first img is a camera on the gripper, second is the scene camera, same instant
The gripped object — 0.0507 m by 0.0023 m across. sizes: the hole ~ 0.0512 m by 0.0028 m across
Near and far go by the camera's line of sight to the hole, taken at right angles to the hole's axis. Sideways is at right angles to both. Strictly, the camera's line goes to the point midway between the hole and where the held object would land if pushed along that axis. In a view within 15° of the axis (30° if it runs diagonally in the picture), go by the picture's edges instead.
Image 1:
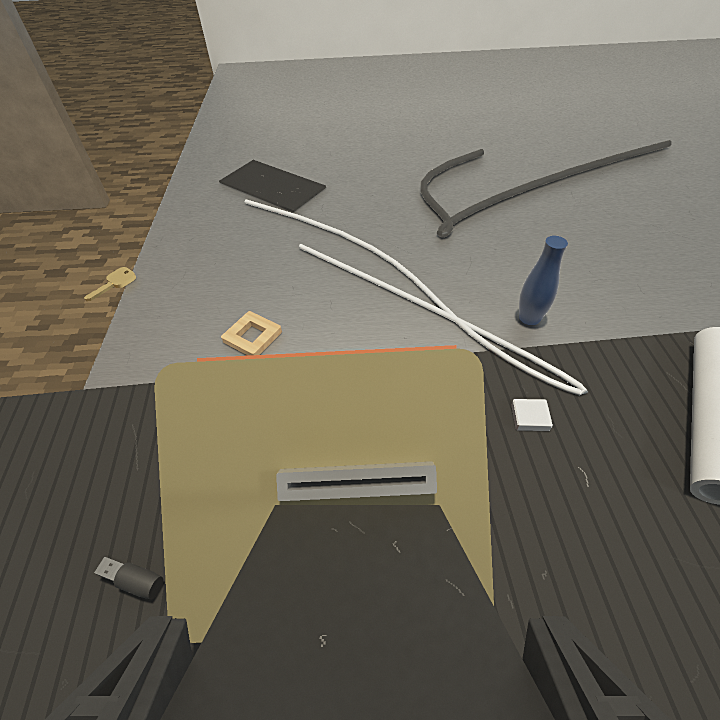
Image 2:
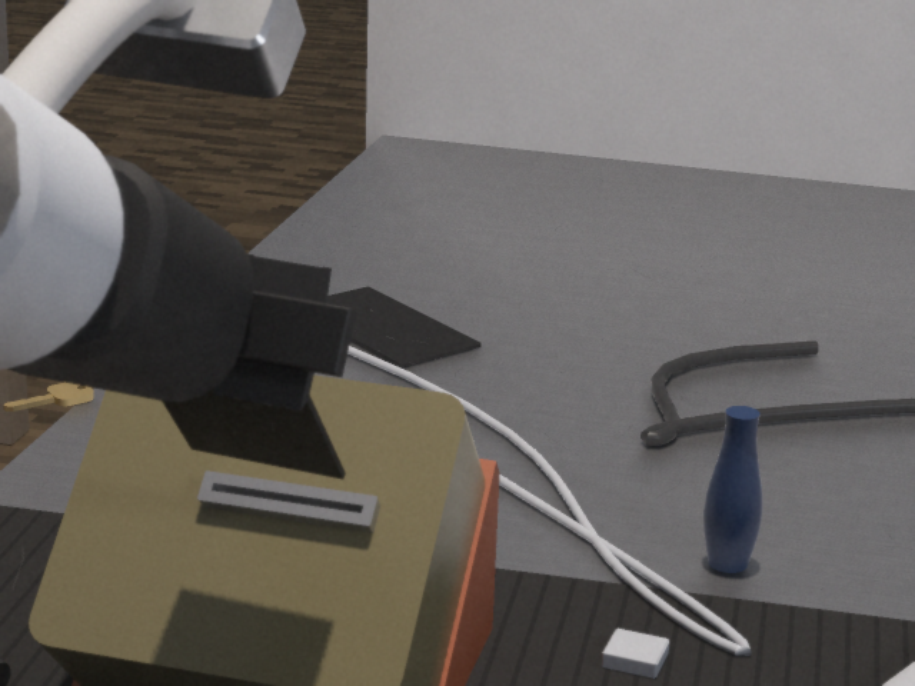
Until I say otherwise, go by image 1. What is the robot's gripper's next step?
Twist the gripped object 3° counterclockwise, as seen from its tail end. Then guide it straight in.
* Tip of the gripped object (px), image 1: x=357, y=508
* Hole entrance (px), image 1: x=356, y=483
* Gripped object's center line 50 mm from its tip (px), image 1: x=357, y=592
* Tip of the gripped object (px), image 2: x=267, y=461
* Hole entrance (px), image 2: x=286, y=497
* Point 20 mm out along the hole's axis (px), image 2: x=272, y=471
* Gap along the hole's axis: 28 mm
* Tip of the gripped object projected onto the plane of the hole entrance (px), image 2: x=287, y=498
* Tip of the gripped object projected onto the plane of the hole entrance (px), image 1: x=357, y=483
